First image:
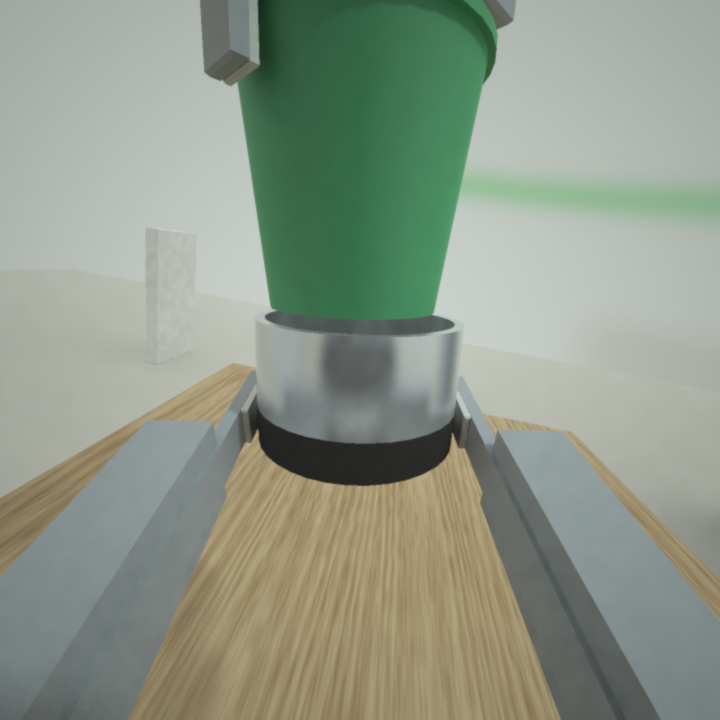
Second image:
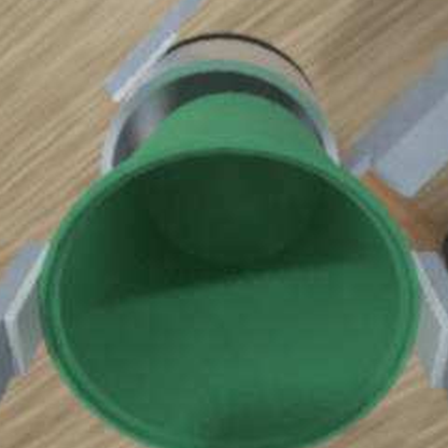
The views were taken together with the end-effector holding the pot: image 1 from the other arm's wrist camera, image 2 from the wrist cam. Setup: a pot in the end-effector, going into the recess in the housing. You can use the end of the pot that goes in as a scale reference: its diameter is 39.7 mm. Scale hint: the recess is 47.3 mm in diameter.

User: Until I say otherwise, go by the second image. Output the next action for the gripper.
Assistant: It's lined up and straight, so slide it straight in.
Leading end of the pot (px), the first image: (352, 307)
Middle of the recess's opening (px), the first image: (359, 317)
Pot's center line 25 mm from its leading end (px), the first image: (356, 199)
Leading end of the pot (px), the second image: (231, 184)
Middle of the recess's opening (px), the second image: (219, 179)
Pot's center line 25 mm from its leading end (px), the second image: (230, 237)
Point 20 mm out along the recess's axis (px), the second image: (217, 218)
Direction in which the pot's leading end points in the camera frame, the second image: [0.02, -0.43, 0.90]
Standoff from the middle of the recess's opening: 2.5 mm
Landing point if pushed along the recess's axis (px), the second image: (231, 179)
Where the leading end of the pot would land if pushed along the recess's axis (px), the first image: (352, 318)
